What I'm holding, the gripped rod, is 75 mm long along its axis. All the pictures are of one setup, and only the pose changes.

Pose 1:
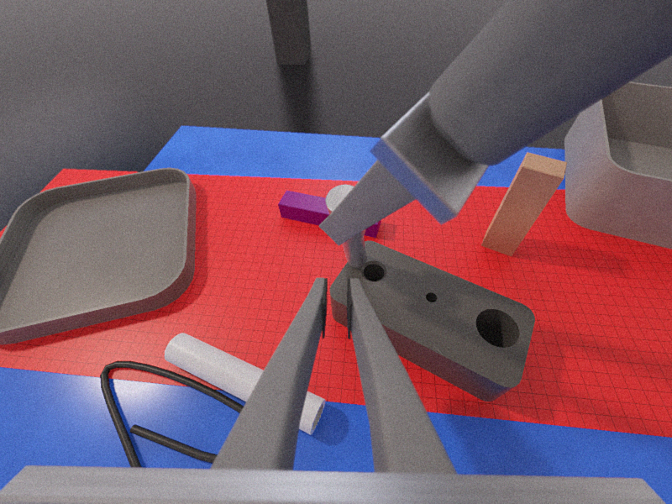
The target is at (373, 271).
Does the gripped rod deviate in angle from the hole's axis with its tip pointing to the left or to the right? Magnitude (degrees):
6.0° right

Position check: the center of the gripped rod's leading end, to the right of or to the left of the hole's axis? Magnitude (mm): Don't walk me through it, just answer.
13.0 mm left

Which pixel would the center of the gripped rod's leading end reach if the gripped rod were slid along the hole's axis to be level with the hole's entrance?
(357, 260)

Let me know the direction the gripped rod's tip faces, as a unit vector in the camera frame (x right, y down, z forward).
[0.16, 0.47, 0.87]

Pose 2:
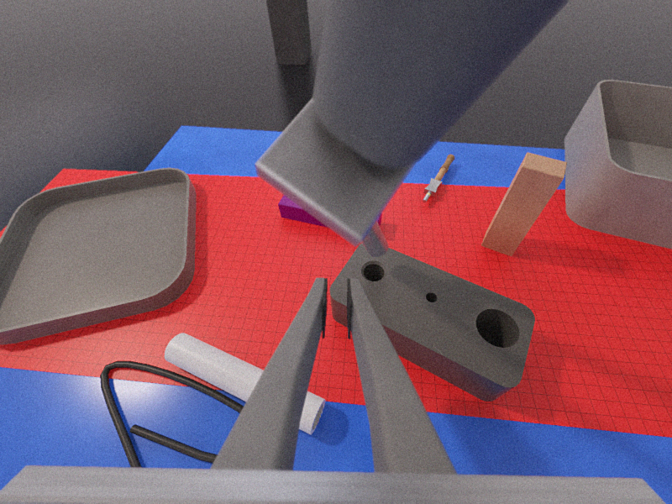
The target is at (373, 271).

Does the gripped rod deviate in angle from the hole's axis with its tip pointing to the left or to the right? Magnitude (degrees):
20.3° right

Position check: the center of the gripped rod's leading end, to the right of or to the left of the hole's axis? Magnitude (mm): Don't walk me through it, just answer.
1.4 mm right

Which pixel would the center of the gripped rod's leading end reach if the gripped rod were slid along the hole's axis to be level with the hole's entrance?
(376, 266)

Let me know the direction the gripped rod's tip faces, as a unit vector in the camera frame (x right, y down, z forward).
[0.39, 0.52, 0.76]

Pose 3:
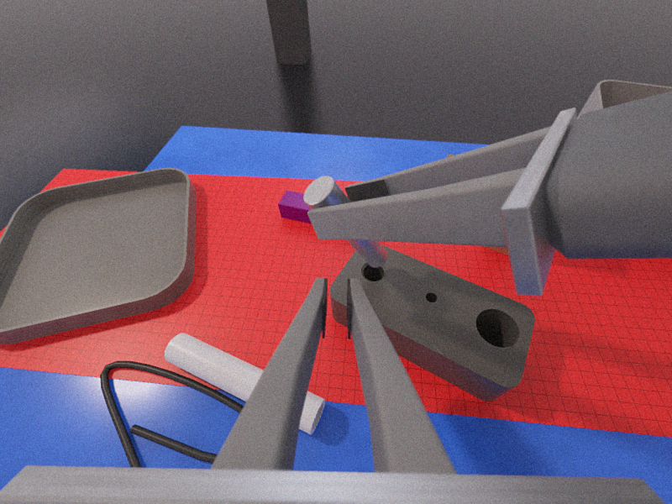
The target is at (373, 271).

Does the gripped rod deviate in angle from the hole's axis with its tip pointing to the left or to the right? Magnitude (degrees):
29.0° right

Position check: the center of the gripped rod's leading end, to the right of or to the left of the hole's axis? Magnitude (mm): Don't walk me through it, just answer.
2.4 mm right

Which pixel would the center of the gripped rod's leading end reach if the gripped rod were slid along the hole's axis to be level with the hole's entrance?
(377, 271)

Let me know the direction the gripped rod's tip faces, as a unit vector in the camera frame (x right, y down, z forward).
[0.52, 0.52, 0.68]

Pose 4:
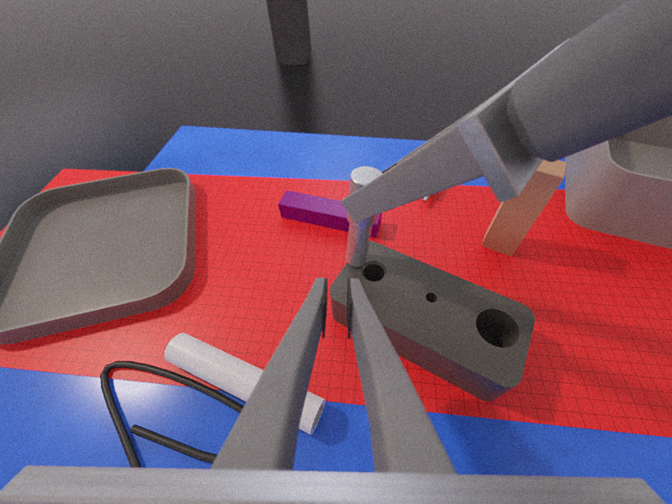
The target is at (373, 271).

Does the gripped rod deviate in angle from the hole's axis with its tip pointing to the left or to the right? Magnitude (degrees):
4.1° left

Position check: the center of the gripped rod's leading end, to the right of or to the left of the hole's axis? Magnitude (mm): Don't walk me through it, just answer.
13.8 mm left

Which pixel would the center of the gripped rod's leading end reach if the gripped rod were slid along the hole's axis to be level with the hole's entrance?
(355, 260)

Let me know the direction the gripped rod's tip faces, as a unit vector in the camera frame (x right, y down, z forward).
[-0.05, 0.68, 0.73]

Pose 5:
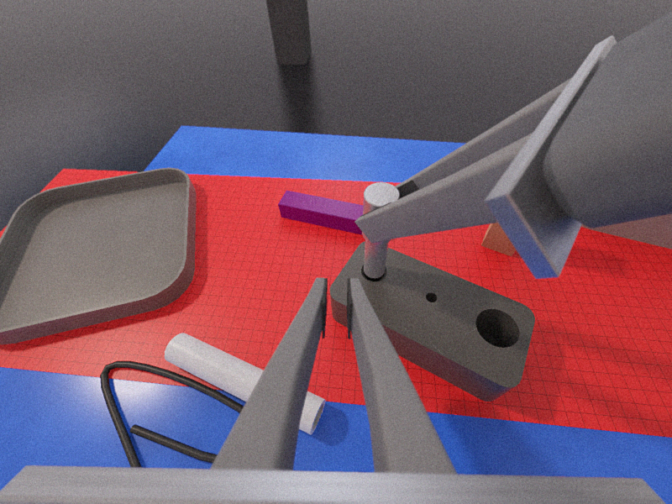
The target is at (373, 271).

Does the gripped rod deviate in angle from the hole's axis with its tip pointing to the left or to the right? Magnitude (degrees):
0.0°

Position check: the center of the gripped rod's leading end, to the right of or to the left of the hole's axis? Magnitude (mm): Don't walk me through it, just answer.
0.0 mm

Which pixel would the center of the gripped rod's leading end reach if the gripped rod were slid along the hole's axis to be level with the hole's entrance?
(373, 271)

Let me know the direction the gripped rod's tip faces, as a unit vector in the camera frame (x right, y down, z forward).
[0.03, 0.61, 0.79]

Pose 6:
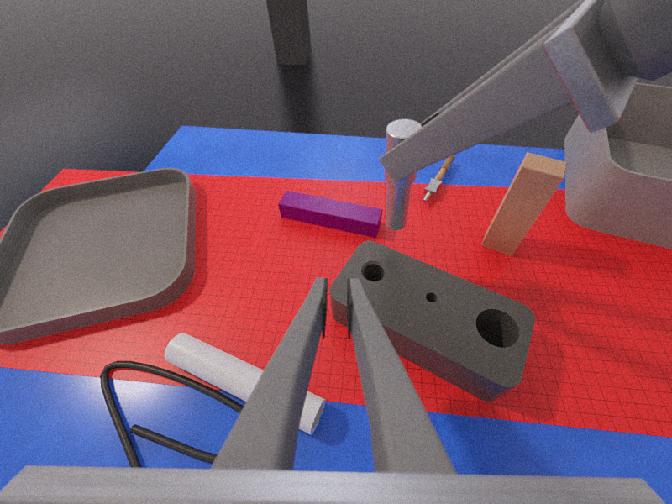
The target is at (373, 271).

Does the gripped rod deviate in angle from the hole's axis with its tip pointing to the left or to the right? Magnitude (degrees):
2.9° right

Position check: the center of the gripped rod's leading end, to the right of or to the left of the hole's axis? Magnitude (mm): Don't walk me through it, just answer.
11.1 mm right

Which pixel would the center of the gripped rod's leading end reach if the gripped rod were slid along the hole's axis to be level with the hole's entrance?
(392, 243)

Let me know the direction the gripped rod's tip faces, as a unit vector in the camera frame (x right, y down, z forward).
[0.08, 0.64, 0.76]

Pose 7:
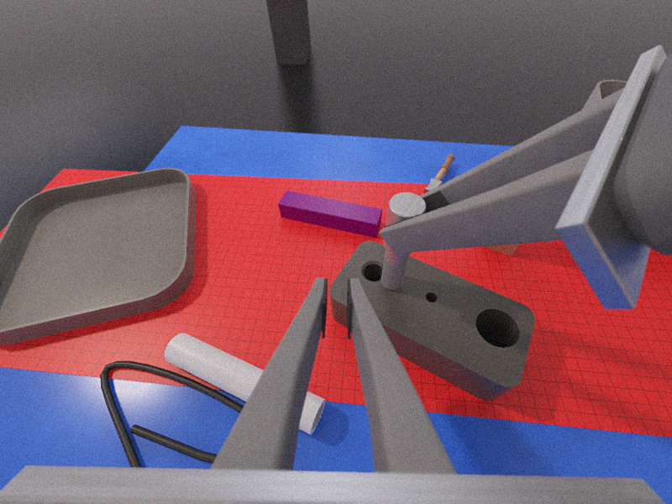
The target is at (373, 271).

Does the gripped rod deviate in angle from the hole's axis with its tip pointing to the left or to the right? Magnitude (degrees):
0.7° left

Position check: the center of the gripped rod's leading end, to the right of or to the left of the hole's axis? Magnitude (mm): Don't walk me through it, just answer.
13.5 mm right

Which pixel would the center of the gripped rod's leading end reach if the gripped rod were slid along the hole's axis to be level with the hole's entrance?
(391, 282)

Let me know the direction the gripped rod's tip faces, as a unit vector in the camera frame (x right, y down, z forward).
[0.02, 0.63, 0.77]

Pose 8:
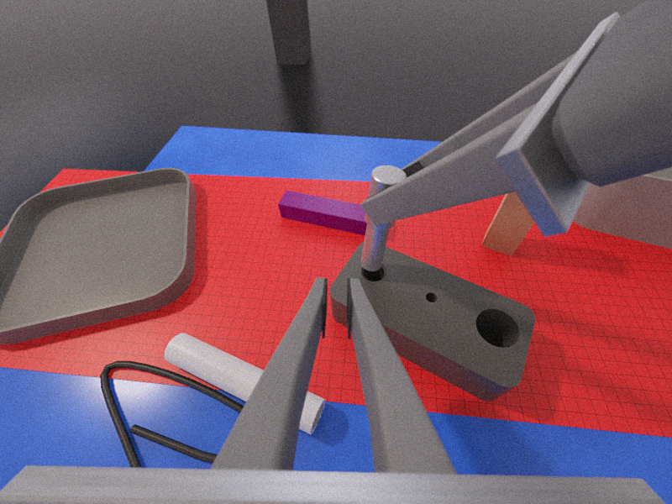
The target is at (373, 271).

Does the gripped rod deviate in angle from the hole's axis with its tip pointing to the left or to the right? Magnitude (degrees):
4.5° left

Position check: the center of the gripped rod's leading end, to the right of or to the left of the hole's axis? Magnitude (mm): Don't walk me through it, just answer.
2.6 mm left

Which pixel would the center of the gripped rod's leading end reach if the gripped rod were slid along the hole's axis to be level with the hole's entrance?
(370, 269)

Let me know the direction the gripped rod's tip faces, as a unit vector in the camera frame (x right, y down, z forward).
[-0.06, 0.71, 0.71]
